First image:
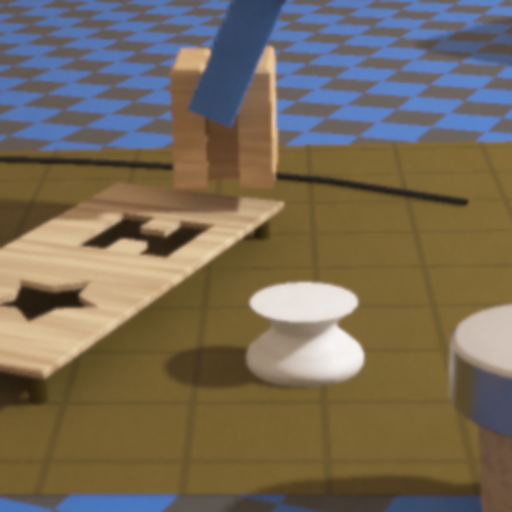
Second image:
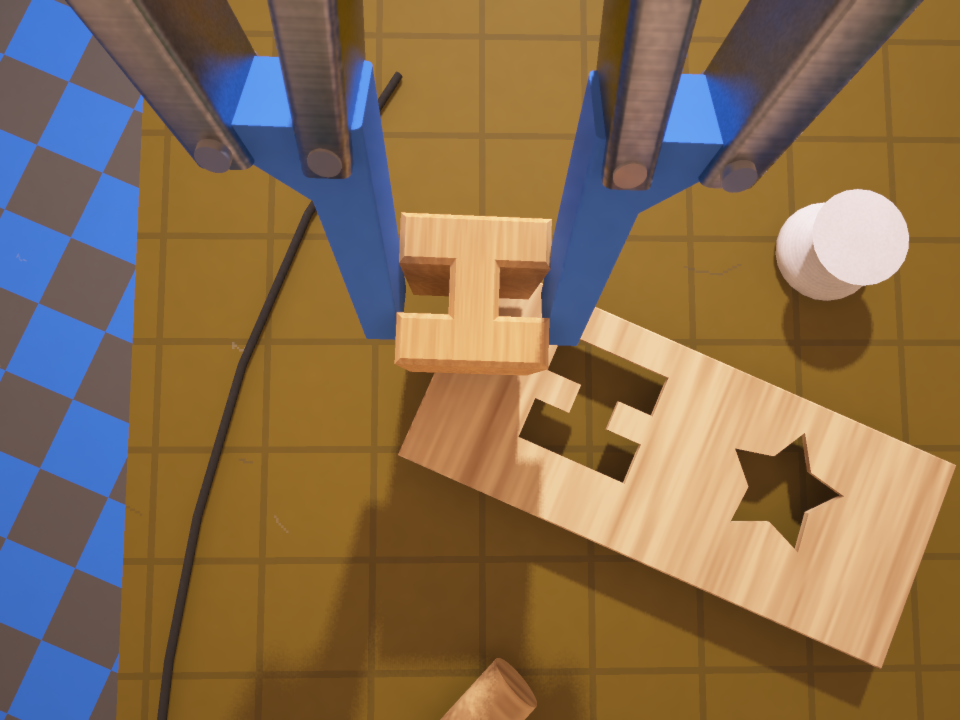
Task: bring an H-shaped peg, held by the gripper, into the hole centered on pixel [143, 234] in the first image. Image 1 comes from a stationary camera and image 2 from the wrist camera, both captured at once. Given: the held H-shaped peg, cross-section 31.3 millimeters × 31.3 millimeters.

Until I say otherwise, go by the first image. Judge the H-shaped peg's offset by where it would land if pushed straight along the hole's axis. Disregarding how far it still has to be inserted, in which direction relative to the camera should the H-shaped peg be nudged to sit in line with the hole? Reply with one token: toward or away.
toward
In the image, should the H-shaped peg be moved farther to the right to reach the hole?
No
